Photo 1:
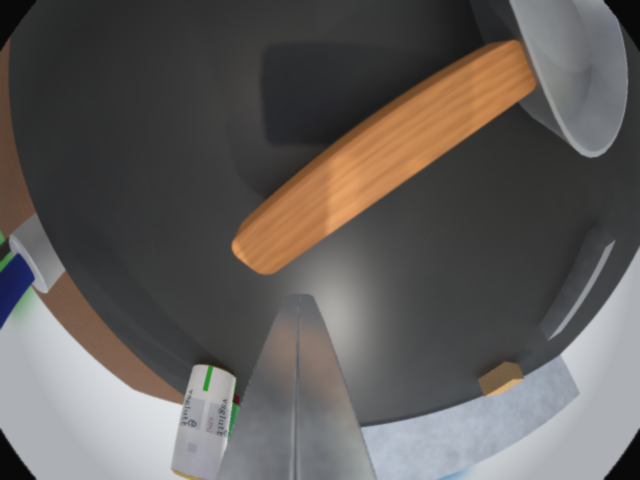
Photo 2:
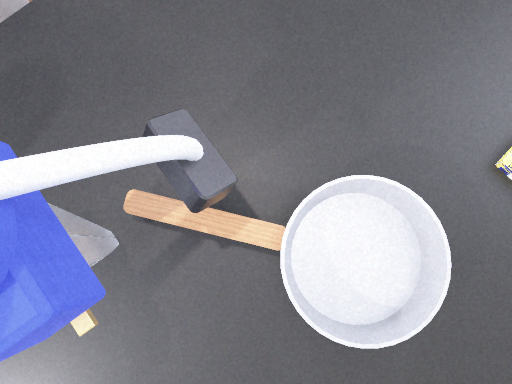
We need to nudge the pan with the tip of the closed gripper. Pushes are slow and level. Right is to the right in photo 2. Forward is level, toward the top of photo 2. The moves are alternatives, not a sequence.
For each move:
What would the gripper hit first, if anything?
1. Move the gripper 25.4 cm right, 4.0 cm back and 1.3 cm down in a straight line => The pan
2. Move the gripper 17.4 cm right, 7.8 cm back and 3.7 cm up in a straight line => Nothing
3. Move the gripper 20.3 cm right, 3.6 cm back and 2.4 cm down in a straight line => The pan
